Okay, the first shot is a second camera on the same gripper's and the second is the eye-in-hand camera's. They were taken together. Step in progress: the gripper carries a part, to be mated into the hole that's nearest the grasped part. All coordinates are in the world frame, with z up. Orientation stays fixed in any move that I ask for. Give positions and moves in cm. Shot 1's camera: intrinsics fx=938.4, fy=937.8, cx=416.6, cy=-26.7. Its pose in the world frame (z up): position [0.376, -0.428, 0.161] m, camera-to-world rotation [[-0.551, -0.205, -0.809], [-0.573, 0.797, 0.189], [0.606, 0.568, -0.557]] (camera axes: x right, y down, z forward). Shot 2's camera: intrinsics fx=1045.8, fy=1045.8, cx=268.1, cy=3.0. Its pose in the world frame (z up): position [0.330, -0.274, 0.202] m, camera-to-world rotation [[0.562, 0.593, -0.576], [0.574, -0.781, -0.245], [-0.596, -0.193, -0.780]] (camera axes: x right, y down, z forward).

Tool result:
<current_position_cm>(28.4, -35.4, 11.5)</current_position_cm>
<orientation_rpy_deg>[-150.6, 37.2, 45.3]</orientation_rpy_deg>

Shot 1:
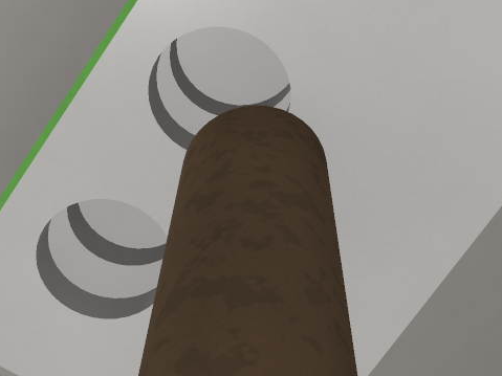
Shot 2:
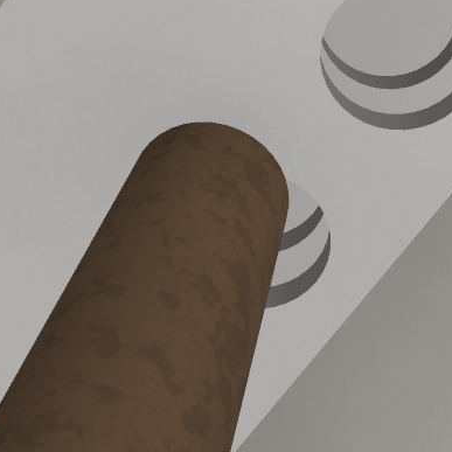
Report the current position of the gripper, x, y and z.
(28.4, -35.4, 11.5)
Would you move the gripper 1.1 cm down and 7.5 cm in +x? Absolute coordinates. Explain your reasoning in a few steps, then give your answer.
Now at (28.4, -35.4, 11.5)
Move by (7.5, 0.0, -1.1)
x: 28.4 + 7.5 = 35.9
y: -35.4 + 0.0 = -35.4
z: 11.5 - 1.1 = 10.4
=> (35.9, -35.4, 10.4)
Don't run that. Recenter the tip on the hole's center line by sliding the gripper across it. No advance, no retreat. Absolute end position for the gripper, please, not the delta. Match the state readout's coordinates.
(29.3, -36.0, 10.6)
